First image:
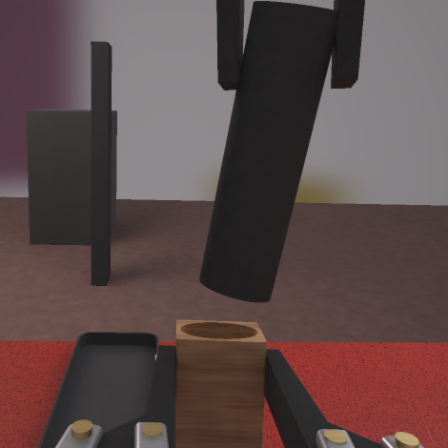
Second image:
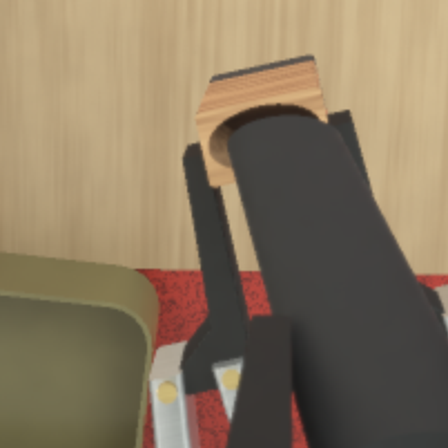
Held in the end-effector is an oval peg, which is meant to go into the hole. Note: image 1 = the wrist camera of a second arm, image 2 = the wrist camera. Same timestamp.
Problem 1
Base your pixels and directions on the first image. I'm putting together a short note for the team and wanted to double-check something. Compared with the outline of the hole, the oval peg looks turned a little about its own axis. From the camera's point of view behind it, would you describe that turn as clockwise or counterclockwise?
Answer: Clockwise

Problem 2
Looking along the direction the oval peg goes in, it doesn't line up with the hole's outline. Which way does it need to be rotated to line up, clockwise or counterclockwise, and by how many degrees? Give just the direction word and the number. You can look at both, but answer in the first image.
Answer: counterclockwise 14

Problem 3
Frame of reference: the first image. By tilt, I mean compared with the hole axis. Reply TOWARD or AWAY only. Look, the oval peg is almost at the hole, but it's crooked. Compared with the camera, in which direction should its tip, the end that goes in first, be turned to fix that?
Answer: TOWARD

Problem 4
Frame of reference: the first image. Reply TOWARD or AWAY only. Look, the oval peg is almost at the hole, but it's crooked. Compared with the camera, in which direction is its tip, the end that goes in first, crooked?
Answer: AWAY

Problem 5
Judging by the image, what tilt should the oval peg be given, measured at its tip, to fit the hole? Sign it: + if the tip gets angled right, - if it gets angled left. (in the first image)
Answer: 9°

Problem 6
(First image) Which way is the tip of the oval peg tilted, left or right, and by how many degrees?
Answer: Left, 9 degrees

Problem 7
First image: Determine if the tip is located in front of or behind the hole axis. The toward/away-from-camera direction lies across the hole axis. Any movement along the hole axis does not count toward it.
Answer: Behind
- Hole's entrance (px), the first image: (219, 330)
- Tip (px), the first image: (234, 288)
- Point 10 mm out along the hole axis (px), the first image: (219, 300)
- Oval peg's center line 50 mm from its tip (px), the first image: (266, 145)
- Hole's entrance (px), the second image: (265, 137)
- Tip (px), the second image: (285, 144)
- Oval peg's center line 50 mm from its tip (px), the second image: (340, 284)
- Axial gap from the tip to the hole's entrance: 14.0 mm
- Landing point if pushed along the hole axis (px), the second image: (285, 128)
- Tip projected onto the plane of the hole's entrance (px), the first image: (232, 329)

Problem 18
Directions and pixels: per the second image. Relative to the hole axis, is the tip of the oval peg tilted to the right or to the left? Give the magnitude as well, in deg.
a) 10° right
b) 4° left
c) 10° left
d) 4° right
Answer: c

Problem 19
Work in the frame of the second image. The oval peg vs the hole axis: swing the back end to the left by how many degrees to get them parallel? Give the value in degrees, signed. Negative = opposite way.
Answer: 10
